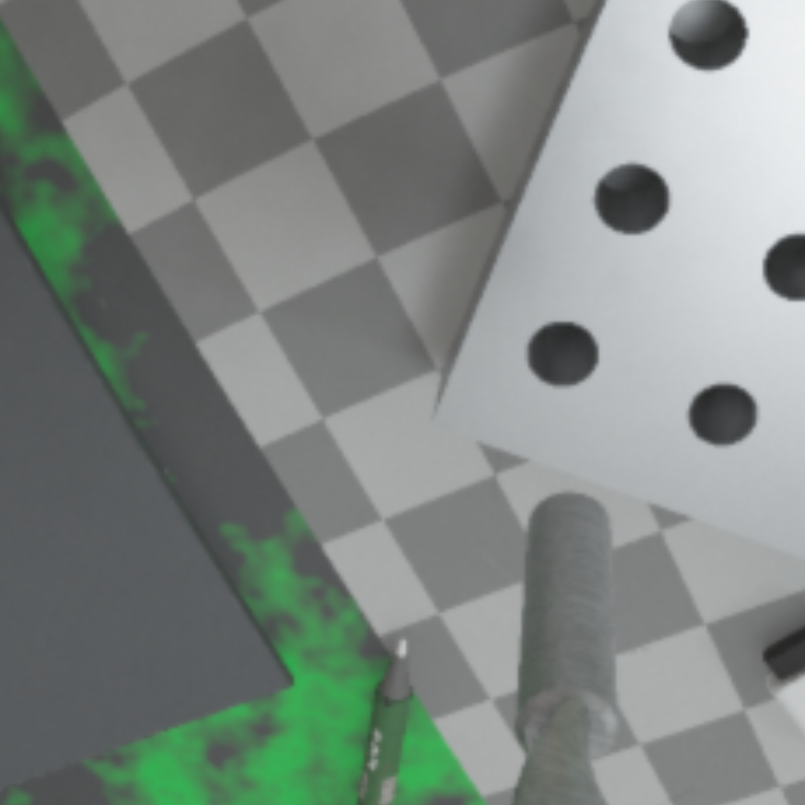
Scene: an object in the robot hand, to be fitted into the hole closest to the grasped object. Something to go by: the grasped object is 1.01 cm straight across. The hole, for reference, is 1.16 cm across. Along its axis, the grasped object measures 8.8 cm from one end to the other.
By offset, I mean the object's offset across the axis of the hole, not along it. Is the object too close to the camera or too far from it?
Too close

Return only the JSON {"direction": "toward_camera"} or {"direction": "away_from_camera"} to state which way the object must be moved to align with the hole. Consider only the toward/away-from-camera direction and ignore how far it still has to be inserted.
{"direction": "away_from_camera"}

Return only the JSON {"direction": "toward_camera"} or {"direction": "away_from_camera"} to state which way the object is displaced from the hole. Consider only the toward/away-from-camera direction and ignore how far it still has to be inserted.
{"direction": "toward_camera"}

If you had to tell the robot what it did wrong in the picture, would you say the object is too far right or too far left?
I'd say it's too far right.

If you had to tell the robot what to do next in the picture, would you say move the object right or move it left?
I'd say move it left.

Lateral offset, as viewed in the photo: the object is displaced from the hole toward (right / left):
Right
